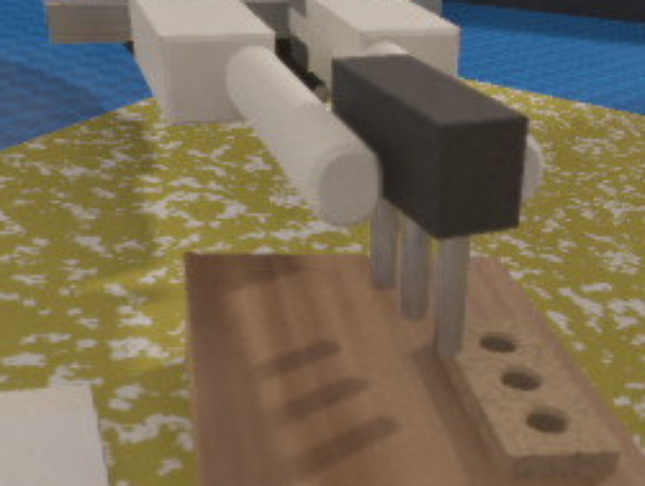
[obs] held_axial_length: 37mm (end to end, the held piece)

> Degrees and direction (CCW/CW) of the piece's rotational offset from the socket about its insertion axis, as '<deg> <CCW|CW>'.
12.5 CCW
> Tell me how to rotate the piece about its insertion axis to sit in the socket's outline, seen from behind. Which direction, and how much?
Clockwise, 12.5 degrees
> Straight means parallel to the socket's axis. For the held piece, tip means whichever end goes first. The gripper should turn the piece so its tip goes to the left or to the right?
So the tip goes to the left.
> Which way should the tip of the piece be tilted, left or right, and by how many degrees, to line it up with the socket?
Left, 4.4 degrees
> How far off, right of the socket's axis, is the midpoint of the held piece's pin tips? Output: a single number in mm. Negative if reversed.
-18
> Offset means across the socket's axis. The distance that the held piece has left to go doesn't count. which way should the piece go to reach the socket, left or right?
right
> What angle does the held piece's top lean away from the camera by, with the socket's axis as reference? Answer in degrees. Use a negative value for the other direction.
-1.4
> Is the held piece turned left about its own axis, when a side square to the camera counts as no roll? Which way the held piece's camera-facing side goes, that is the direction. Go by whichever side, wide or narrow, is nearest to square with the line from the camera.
No
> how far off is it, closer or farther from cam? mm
farther, 8 mm
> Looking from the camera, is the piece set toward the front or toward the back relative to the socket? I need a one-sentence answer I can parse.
It is set toward the back.
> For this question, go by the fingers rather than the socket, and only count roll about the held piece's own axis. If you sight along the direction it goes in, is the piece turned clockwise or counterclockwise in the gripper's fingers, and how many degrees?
Counterclockwise, 5.8 degrees
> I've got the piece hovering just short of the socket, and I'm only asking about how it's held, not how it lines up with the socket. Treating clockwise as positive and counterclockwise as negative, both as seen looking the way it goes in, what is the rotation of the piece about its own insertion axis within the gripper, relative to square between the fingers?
-5.8°
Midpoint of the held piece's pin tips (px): (414, 314)
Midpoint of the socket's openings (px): (520, 378)
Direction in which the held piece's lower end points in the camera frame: [-0.05, 0.84, 0.54]
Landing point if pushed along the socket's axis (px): (411, 336)
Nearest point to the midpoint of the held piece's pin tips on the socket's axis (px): (524, 355)
